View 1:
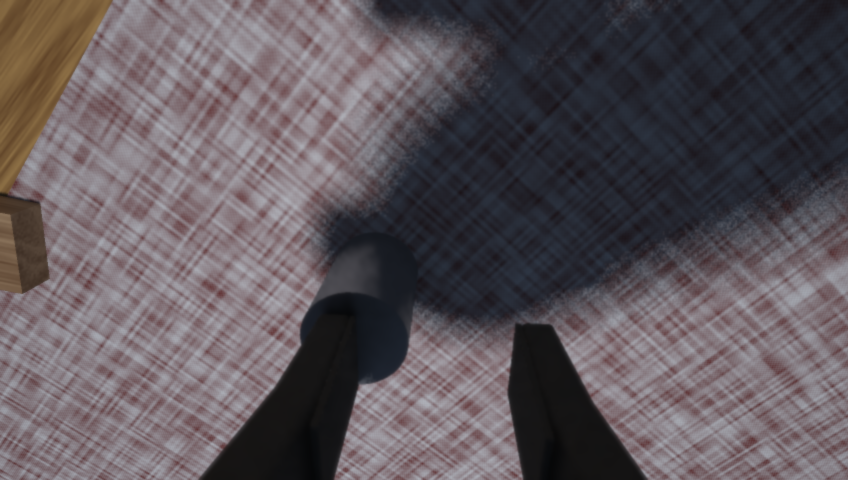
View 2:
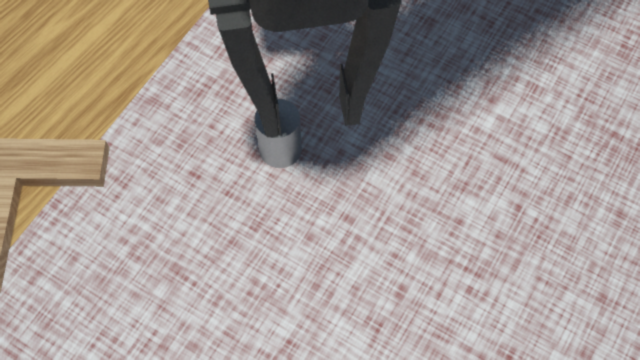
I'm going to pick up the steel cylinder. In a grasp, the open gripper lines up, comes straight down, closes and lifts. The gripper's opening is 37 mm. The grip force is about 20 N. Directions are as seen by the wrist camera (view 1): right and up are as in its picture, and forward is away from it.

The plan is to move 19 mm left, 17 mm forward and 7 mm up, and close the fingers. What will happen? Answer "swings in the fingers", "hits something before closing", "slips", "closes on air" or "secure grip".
secure grip

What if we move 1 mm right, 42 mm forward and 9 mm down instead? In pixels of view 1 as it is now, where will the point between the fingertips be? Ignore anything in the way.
(434, 350)

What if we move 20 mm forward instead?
(432, 337)

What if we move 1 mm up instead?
(433, 349)

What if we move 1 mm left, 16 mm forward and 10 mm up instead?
(429, 302)

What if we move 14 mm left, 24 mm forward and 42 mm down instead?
(385, 475)

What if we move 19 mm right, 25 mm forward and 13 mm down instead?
(497, 378)
